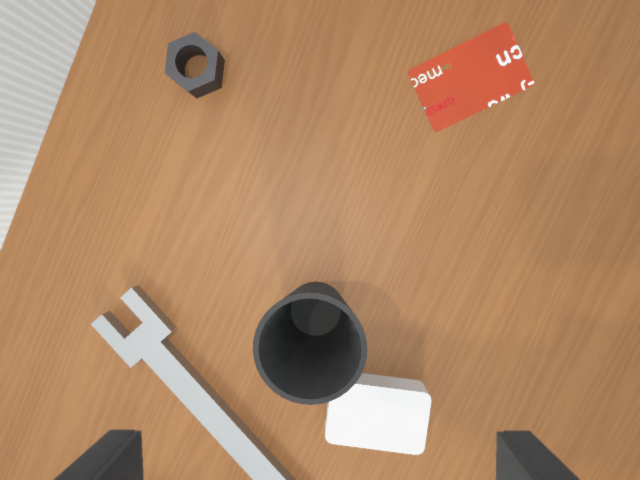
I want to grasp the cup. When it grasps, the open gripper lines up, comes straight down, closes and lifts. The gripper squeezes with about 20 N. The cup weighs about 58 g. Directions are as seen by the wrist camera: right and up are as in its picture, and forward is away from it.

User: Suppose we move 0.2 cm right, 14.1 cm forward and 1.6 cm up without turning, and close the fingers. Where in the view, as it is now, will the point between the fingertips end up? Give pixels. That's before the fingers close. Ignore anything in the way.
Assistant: [321, 304]

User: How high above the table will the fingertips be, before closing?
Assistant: 9.8 cm

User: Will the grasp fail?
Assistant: Yes.
